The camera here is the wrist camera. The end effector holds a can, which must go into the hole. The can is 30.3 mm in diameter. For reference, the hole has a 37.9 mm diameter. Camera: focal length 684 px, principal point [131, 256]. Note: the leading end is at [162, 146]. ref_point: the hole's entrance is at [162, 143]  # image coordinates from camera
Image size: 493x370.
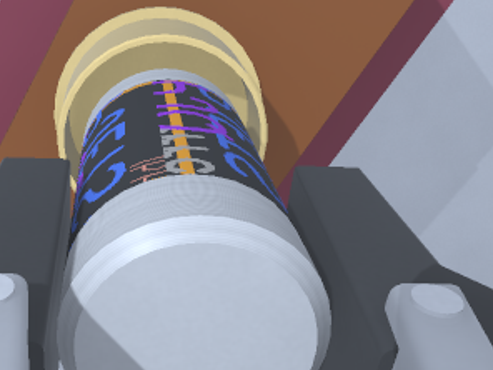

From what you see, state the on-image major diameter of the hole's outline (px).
197
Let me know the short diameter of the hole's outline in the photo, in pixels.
187
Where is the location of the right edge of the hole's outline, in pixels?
[260, 126]
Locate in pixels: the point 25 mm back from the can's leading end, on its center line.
[171, 199]
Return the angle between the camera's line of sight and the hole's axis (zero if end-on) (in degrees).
20
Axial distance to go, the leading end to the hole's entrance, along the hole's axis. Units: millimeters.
1.3 mm
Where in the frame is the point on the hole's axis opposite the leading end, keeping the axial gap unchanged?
[162, 145]
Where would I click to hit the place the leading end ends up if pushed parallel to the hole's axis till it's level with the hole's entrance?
[162, 143]
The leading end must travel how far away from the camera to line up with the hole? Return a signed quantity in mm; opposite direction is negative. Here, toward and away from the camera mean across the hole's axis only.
-0.1
